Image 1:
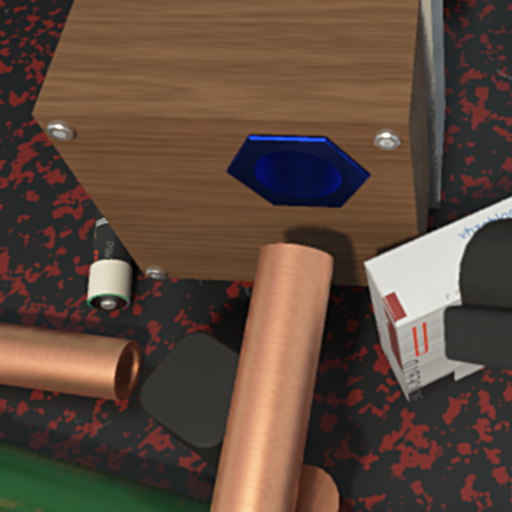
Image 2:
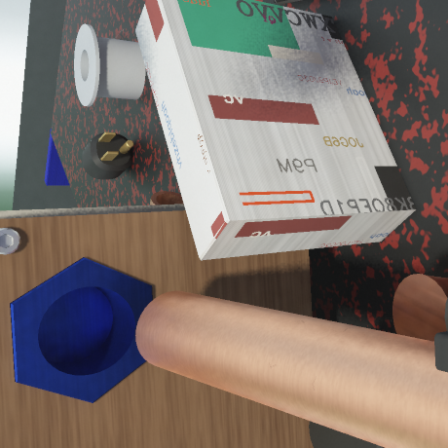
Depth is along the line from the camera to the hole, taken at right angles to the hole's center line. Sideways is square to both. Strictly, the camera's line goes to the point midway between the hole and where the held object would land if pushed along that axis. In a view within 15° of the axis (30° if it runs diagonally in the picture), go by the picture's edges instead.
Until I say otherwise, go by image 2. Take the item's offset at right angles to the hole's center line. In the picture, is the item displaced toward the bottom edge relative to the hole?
No
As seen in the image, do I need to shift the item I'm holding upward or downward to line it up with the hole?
downward
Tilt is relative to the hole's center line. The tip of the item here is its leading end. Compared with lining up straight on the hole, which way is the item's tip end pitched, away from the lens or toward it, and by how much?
Toward the lens, 10°
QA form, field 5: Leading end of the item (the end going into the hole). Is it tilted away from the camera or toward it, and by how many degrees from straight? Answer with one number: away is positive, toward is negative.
-10°
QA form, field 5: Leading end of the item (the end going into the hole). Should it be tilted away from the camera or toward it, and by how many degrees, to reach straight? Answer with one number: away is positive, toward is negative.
10°
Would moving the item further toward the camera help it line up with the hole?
Yes
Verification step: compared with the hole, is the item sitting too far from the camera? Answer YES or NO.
YES
